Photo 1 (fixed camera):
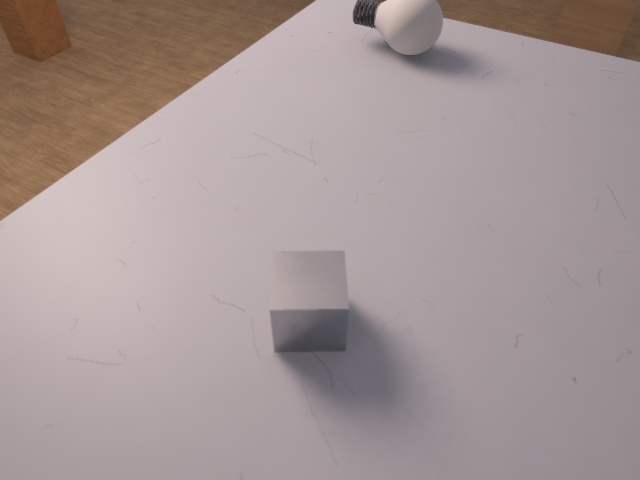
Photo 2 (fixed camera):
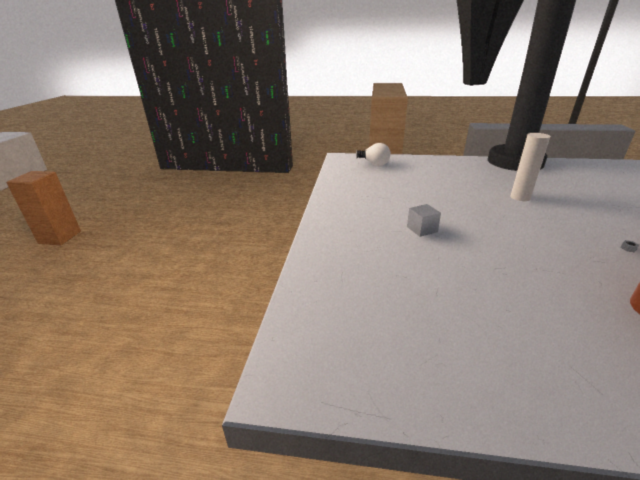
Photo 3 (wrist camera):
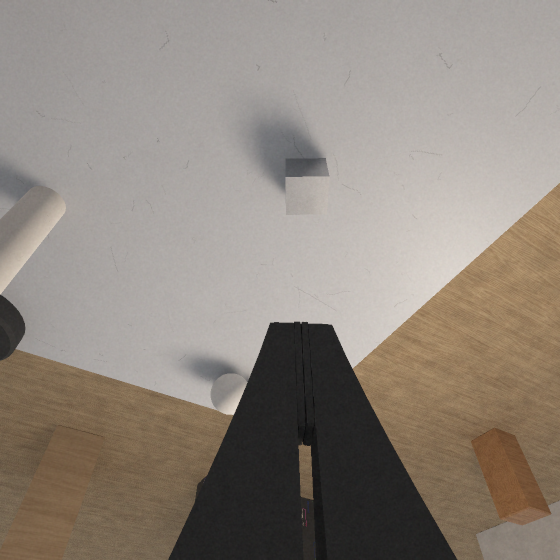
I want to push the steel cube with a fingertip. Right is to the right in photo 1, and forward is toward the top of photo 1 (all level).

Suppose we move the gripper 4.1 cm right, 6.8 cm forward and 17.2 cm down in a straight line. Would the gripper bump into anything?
Yes.
